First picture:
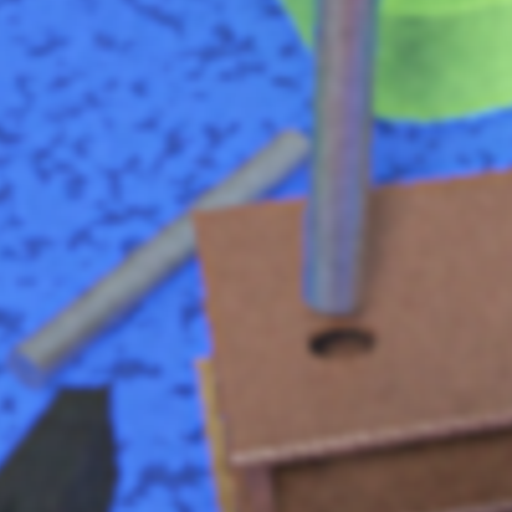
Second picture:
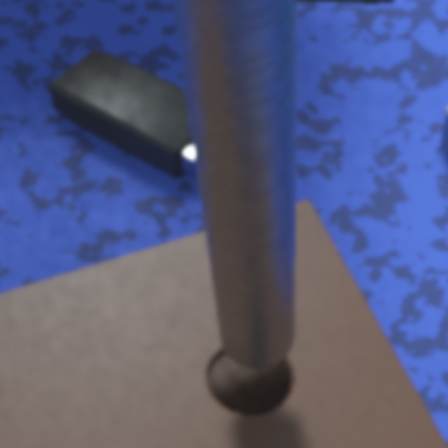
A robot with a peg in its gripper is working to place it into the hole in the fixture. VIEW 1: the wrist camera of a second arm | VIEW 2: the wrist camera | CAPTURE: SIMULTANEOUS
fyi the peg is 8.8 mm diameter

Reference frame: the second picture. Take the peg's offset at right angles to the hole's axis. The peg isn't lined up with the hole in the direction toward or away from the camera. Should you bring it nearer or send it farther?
Nearer

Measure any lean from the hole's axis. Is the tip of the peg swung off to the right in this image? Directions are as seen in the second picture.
Yes.

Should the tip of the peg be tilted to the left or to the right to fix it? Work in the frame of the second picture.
The tip should be tilted to the left.

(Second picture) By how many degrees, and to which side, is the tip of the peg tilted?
4° to the right

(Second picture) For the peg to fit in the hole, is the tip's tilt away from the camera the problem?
Yes
